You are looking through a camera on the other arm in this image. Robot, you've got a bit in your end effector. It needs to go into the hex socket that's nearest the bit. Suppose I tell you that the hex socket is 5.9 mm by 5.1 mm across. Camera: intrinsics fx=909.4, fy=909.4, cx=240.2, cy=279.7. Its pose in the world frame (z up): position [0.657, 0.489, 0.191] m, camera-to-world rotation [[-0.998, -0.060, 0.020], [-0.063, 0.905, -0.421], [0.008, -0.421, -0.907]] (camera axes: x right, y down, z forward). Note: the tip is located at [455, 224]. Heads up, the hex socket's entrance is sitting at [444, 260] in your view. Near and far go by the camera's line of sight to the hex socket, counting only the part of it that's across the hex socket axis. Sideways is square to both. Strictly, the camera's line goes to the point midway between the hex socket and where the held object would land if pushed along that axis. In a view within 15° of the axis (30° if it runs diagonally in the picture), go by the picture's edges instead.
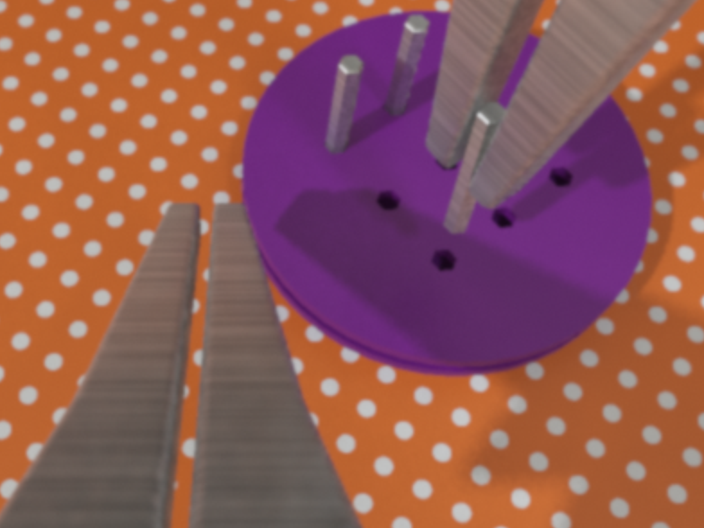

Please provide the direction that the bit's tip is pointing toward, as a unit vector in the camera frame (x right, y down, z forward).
[0.03, 0.47, 0.88]

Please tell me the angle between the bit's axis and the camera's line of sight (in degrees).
33

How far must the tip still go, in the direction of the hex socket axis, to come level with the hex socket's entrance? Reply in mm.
18.3 mm

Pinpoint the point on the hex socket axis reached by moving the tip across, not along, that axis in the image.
[462, 220]

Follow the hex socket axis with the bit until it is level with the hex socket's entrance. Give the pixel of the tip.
[437, 263]

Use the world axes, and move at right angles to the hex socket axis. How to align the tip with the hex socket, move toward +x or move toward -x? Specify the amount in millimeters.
1.5 mm -x

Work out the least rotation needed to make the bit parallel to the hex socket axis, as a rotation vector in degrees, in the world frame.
[-3, -3, 0]

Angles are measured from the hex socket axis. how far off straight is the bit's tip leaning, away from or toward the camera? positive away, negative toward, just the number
-2°

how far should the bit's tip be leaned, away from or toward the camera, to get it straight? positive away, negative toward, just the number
+2°

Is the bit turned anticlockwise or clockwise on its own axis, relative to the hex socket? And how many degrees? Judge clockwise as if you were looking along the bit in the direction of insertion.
0°

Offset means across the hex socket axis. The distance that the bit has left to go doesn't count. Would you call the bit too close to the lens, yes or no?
Yes

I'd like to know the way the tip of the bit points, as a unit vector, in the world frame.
[-0.05, 0.06, -1.00]

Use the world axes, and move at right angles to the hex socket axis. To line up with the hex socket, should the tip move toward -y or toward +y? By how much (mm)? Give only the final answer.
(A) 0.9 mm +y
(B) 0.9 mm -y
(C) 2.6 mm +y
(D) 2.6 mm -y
B

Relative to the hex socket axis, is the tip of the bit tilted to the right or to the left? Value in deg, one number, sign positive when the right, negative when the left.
4

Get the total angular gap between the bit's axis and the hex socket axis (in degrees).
4
